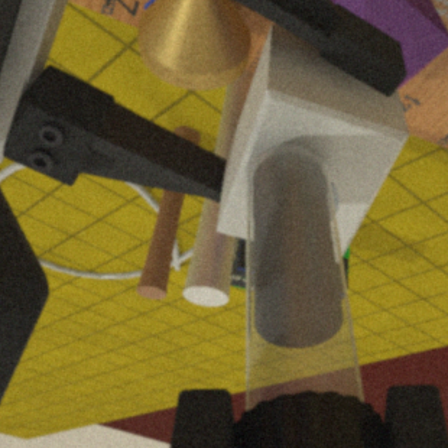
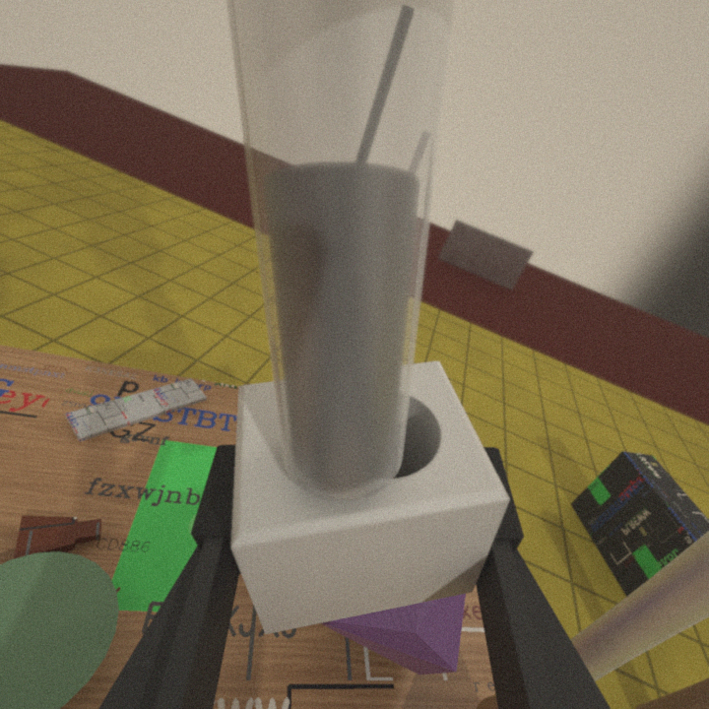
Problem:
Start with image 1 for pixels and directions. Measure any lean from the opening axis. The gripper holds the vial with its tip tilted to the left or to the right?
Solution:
The tip is tilted to the left.
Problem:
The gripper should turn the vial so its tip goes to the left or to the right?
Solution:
So the tip goes to the right.
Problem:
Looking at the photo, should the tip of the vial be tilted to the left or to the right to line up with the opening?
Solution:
To the right.
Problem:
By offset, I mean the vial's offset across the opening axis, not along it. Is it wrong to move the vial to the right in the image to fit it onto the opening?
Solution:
No
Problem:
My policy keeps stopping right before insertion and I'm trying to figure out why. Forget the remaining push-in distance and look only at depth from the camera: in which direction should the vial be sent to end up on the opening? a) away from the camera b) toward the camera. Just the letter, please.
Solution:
a
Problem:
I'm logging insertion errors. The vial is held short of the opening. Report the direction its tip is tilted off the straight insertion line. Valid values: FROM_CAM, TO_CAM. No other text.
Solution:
TO_CAM
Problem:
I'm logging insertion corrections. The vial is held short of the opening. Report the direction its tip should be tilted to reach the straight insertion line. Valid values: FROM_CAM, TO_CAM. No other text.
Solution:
FROM_CAM
